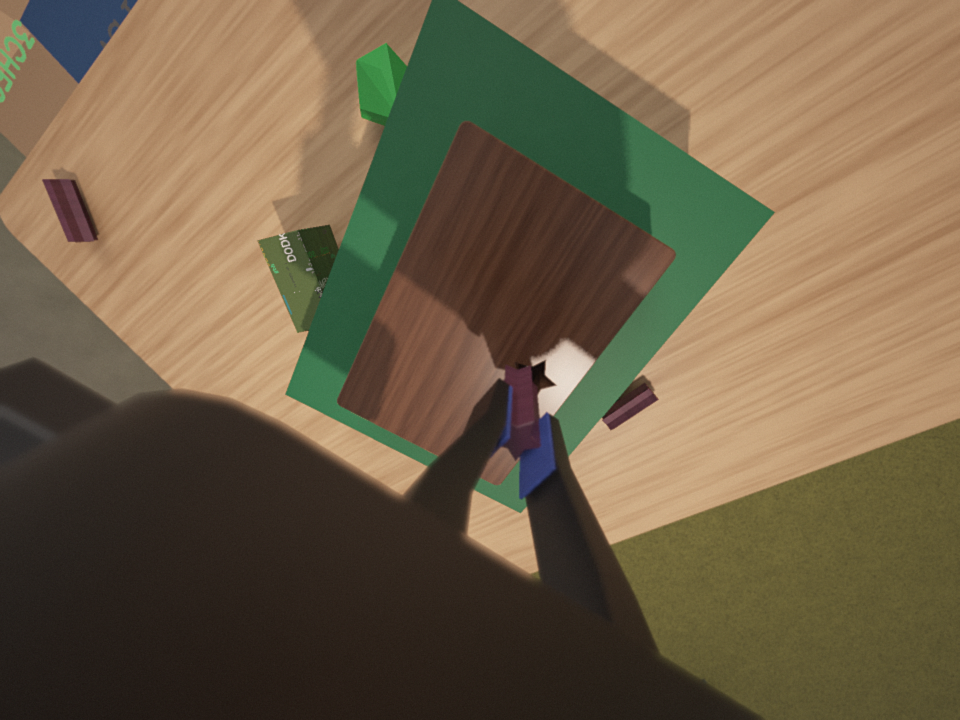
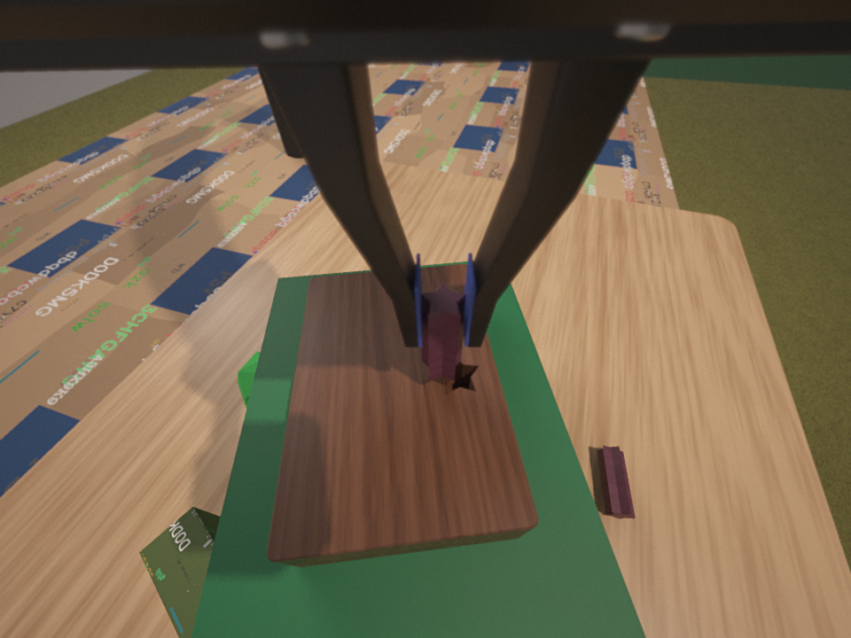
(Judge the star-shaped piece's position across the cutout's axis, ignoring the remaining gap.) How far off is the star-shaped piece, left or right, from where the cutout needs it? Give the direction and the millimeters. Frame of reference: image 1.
5.1 mm left
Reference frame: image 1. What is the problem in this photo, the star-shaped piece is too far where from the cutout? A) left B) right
A
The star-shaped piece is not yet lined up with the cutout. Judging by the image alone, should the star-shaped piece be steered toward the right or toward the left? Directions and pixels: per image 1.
Toward the right
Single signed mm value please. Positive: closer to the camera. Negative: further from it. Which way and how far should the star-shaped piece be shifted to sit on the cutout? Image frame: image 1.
-3.3
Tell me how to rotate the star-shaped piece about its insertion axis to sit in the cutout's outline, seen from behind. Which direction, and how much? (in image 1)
Counterclockwise, 7 degrees
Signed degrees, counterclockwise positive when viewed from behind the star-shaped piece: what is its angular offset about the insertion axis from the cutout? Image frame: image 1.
-7
